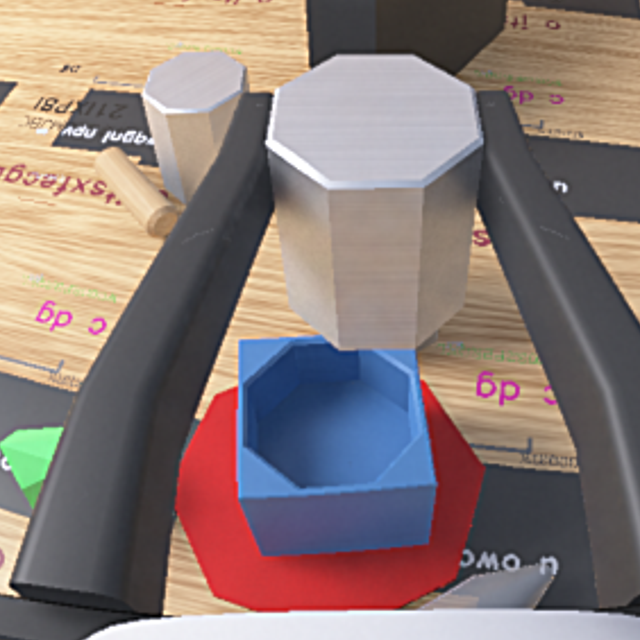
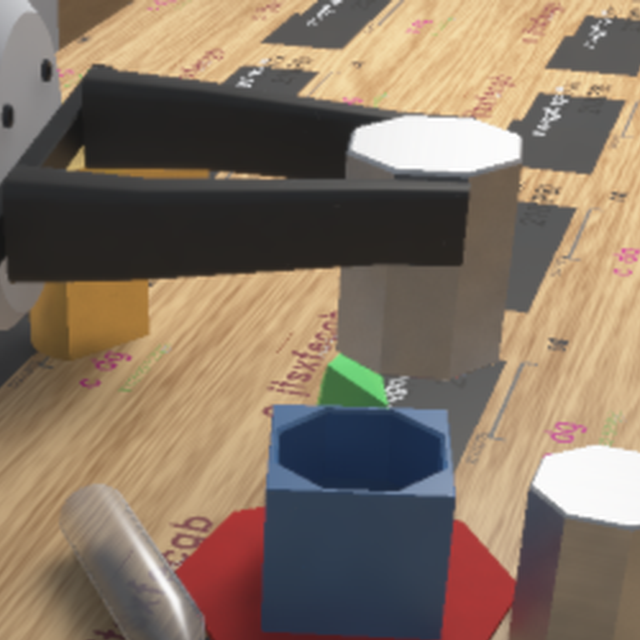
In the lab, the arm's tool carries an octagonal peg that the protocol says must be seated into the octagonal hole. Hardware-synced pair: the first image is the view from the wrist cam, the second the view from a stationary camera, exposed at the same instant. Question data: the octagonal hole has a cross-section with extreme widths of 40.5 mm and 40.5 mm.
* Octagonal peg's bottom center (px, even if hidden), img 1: x=376, y=282
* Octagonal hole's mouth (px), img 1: x=330, y=408
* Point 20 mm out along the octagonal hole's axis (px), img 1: x=325, y=364
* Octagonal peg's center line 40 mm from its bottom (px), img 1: x=375, y=142
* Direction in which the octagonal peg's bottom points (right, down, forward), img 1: [-0.02, 0.75, 0.66]
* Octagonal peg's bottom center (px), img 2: x=418, y=345
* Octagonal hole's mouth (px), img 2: x=360, y=447
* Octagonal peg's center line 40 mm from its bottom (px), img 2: x=432, y=175
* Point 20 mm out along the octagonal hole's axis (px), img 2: x=365, y=374
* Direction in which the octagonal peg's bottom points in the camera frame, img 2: [0.01, 0.83, 0.56]
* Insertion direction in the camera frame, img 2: [0.01, 0.83, 0.56]
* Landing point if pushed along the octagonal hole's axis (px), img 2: x=406, y=474
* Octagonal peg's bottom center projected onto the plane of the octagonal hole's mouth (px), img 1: x=377, y=366
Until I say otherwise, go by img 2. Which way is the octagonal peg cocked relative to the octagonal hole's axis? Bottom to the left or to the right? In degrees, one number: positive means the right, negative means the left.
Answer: 0.0
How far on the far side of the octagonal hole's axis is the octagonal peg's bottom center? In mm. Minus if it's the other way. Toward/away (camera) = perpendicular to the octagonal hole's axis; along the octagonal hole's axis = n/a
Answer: -11.8
